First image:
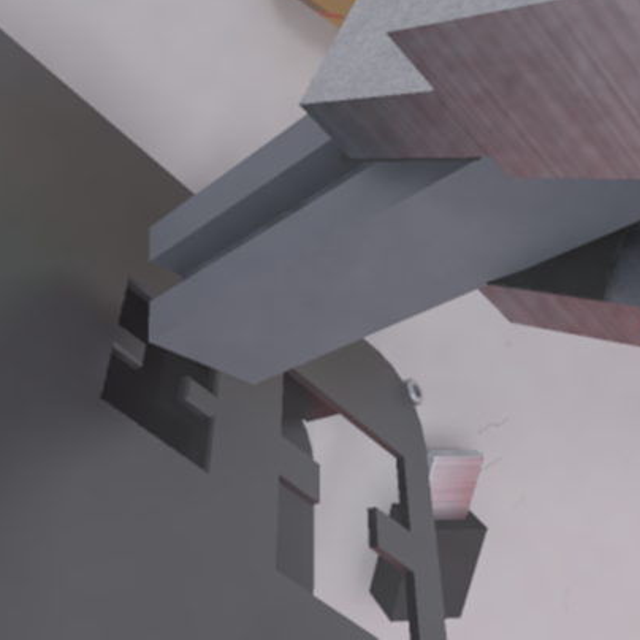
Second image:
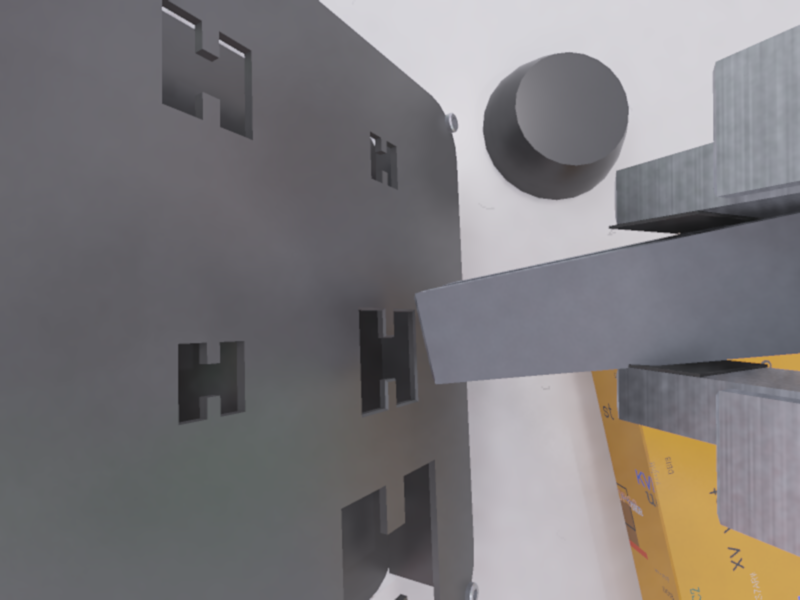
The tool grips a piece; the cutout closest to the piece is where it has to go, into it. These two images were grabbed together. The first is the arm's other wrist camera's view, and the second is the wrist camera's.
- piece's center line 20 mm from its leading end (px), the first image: [282, 257]
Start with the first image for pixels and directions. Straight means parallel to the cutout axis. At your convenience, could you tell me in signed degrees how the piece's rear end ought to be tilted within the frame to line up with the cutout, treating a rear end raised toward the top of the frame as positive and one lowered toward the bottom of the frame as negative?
-4°
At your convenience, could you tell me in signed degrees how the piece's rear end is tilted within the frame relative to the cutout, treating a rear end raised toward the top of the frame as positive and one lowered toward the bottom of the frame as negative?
+4°
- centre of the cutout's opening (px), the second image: [391, 358]
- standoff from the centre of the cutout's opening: 12.7 mm
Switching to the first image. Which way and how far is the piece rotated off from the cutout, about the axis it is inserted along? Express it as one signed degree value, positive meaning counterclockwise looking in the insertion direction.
+11°
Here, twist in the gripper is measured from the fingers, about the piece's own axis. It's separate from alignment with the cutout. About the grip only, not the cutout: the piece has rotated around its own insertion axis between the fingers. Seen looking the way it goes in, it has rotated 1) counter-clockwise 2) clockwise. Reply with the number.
1
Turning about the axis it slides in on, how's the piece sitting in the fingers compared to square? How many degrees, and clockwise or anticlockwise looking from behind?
8 degrees anticlockwise
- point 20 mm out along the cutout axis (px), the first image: [254, 338]
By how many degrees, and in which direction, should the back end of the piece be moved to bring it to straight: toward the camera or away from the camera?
4°, away from the camera
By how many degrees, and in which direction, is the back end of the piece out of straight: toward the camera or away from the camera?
4°, toward the camera
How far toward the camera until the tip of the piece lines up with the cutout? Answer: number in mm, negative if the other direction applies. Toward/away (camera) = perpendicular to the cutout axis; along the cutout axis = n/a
-1.4
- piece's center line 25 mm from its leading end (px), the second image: [537, 315]
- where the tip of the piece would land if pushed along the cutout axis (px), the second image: [400, 331]
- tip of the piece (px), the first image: [195, 306]
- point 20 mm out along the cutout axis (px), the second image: [460, 358]
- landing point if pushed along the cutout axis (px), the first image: [144, 328]
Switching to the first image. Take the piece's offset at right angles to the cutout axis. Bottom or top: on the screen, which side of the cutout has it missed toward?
top
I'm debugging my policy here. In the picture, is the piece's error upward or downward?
Upward
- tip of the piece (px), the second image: [441, 330]
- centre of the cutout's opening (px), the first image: [167, 370]
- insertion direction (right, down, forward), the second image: [-0.84, 0.06, 0.54]
